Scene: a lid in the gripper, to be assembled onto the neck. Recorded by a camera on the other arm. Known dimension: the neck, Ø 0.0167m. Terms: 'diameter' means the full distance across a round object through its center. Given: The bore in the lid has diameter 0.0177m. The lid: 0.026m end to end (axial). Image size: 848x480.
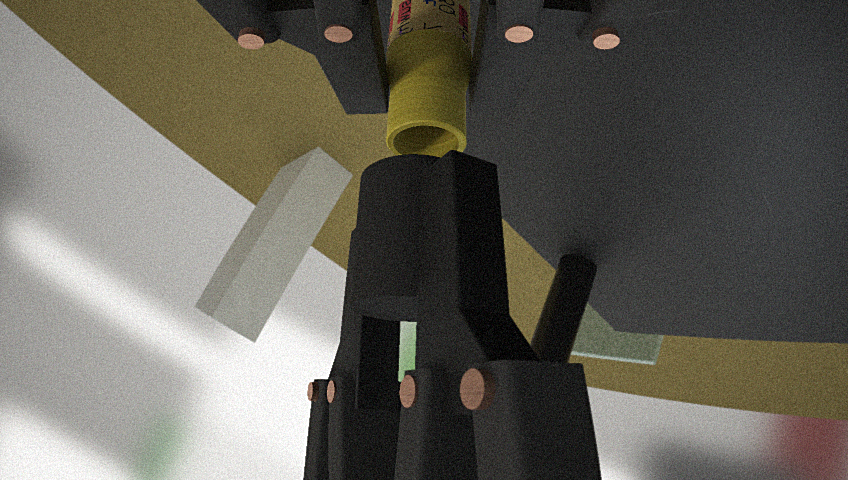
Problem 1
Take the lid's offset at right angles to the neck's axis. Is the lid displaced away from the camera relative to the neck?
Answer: Yes
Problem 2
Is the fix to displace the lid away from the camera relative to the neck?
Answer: No
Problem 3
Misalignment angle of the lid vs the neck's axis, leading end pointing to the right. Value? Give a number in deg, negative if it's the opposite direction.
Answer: 0
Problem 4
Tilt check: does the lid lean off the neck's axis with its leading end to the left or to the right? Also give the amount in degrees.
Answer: 0°
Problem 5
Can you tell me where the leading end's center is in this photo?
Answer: (417,182)
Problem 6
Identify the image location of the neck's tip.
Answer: (426,144)
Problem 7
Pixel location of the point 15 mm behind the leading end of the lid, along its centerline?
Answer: (414,253)
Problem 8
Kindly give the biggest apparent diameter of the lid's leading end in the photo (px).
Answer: 113 px
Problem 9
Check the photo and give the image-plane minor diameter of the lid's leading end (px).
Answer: 52 px
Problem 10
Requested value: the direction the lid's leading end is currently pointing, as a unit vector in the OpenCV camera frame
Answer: [0.03, -0.94, 0.35]
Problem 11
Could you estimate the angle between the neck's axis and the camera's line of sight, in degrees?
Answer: 58°
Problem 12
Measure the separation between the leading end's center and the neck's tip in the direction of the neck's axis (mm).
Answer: 8.6 mm
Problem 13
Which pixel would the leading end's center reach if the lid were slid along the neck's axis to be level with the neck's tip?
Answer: (418,145)
